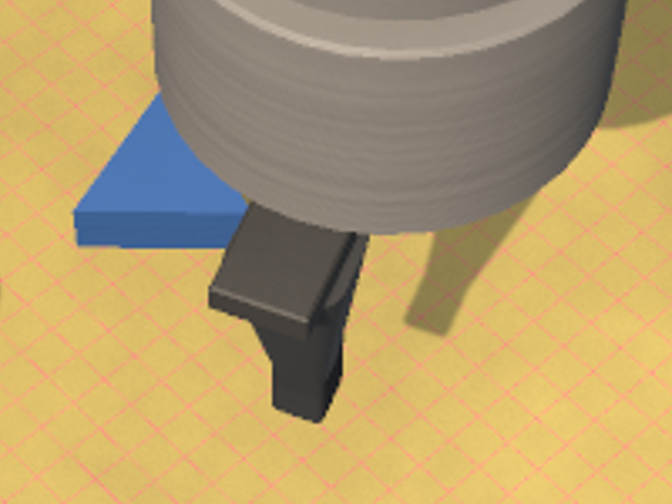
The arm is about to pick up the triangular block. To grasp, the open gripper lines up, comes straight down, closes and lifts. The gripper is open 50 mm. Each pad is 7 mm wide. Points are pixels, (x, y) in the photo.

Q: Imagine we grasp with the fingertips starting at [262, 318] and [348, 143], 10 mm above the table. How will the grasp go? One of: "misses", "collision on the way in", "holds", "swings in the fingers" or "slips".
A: misses
